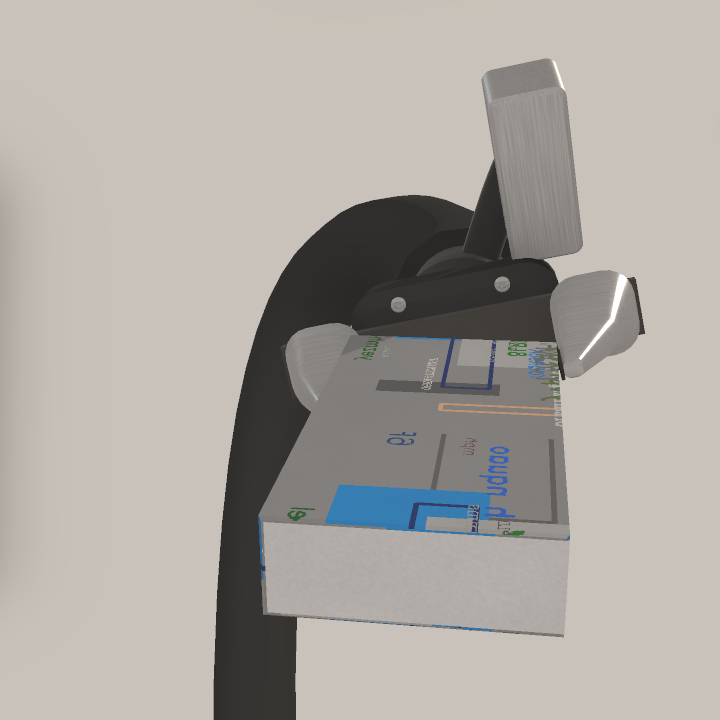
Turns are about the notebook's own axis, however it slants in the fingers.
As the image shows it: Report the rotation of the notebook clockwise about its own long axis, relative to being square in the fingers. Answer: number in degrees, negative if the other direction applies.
+13
